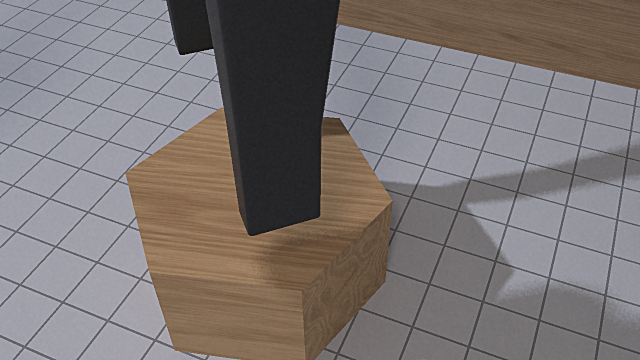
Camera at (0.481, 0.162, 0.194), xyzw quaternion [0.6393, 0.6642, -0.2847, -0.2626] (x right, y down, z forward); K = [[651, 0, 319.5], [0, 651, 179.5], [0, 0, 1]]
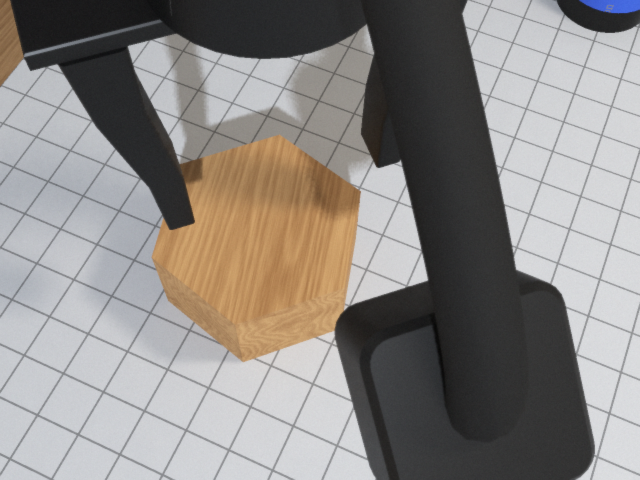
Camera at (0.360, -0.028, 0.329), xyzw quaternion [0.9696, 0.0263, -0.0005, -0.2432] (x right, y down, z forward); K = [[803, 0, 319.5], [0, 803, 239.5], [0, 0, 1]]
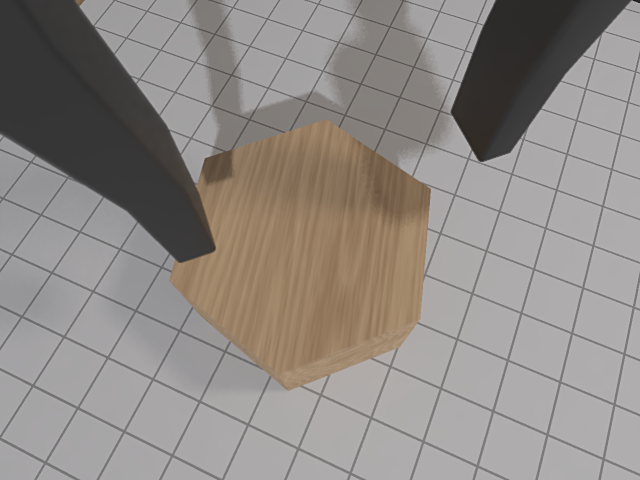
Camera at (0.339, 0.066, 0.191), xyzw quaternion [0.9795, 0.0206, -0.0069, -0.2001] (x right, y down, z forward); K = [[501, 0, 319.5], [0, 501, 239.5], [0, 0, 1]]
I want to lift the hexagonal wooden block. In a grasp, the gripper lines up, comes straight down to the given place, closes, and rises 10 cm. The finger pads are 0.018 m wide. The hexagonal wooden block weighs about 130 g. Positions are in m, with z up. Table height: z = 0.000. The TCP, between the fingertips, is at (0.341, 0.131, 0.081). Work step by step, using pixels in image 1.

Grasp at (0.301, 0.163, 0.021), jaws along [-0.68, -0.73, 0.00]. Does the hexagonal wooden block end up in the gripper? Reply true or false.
Open fingertips: (290, 132) and (422, 220)
Their height above the table: 0.021 m
Way in: clear.
The fingers overlap it by 0.021 m from their tips.
They meet a corner or a slope.
That's too steep for friction to hold.
Answer: false
